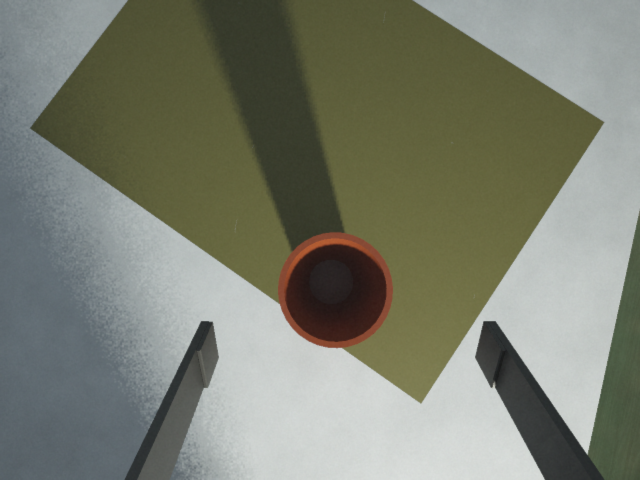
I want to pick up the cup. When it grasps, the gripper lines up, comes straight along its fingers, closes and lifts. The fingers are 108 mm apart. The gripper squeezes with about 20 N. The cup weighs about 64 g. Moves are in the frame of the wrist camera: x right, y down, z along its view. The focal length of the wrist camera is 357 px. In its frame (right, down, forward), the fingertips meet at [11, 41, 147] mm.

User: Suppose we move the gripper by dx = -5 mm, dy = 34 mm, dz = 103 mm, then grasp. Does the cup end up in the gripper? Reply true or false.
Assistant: false
